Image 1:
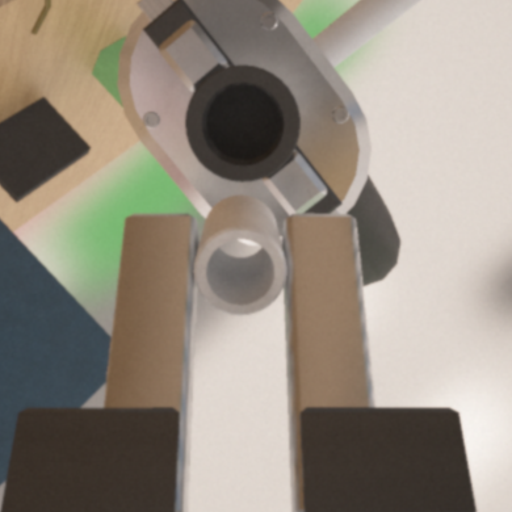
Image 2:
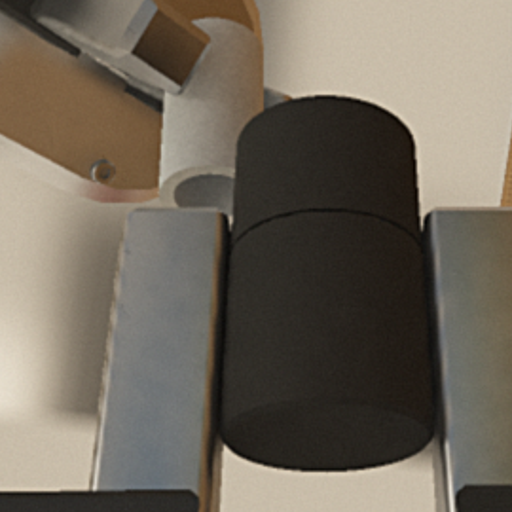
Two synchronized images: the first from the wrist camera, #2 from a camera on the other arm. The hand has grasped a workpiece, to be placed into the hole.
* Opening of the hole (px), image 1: (242, 124)
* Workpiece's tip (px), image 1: (240, 231)
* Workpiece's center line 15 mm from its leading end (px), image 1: (240, 251)
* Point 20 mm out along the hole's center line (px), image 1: (241, 128)
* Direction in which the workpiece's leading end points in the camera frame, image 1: [-0.01, -0.24, 0.97]
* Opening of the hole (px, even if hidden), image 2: (326, 151)
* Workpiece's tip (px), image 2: (212, 196)
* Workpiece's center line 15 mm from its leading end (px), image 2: (214, 114)
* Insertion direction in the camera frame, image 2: [0.02, 0.86, -0.51]
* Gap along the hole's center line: 2 mm
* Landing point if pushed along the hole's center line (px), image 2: (211, 209)
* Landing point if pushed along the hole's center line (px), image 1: (240, 229)
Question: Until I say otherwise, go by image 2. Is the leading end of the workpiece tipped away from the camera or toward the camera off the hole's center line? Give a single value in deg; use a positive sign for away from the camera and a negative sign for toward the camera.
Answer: -1
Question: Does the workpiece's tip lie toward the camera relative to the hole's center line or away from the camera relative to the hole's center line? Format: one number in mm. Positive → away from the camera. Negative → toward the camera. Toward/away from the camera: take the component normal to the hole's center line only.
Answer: 15
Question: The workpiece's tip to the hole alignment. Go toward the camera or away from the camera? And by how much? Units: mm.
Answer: 15 mm toward
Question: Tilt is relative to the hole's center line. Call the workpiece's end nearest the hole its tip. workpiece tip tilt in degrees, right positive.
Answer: 2
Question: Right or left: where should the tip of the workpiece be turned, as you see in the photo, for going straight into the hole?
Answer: left
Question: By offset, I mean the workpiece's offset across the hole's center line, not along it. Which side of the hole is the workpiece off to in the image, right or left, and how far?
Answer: Left, 15 mm
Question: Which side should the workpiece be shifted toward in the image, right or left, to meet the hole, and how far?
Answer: Right, 15 mm
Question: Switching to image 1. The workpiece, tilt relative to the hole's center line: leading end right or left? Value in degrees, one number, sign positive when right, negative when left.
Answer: -1
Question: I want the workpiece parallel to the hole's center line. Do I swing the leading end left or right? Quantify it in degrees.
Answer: 1 deg right
